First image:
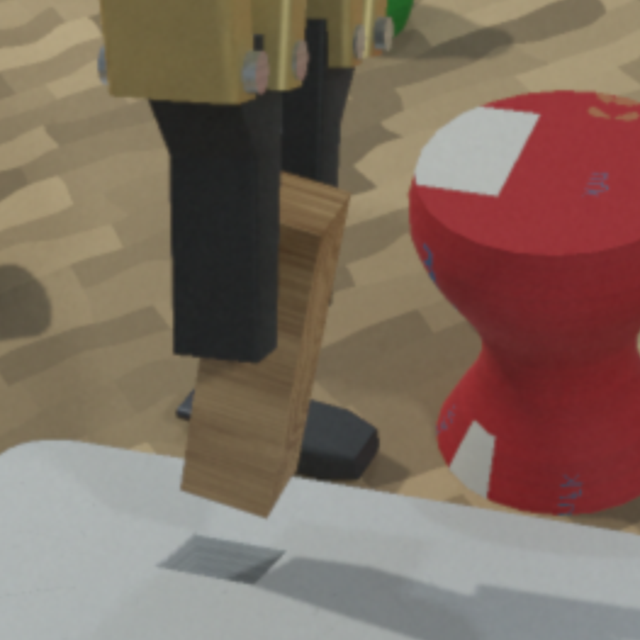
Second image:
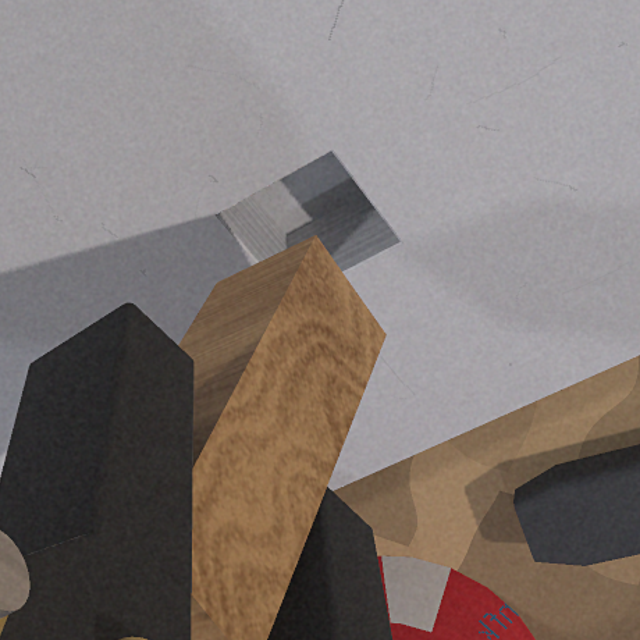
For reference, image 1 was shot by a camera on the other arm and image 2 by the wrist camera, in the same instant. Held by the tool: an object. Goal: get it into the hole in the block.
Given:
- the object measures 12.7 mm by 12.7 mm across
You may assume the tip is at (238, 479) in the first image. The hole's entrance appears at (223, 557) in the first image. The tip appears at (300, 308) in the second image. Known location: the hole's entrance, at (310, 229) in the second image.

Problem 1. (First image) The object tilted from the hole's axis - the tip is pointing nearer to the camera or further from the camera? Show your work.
If it were straight, the object would be seen about 70° from end-on
It's seen about 53° from end-on
Its back end leans 70 - 53 = 17° nearer to the camera, so its tip points further from the camera
Final answer: Further
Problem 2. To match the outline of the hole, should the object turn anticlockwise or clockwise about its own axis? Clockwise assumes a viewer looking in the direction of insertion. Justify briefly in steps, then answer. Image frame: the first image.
Across its tip, its midline runs from (196, 465) to (282, 493)
Matched to the hole, that would run from (197, 464) to (281, 495)
So it's rolled about 3° anticlockwise
Final answer: Clockwise
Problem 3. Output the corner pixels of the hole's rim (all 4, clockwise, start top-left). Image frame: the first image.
(156, 566), (196, 533), (288, 549), (252, 584)
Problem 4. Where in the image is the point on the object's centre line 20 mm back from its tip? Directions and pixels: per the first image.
(259, 359)
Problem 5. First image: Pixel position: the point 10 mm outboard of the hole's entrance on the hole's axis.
(226, 490)
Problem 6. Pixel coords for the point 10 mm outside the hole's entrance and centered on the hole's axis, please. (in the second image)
(314, 288)
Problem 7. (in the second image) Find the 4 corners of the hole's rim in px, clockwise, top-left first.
(218, 215), (331, 152), (400, 243), (290, 300)
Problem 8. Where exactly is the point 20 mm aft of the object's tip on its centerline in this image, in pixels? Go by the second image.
(239, 429)
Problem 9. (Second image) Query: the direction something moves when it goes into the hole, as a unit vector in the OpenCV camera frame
[0.03, -0.62, 0.78]
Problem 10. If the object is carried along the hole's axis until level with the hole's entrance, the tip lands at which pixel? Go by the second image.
(296, 237)
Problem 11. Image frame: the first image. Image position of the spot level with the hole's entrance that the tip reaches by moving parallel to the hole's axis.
(235, 559)
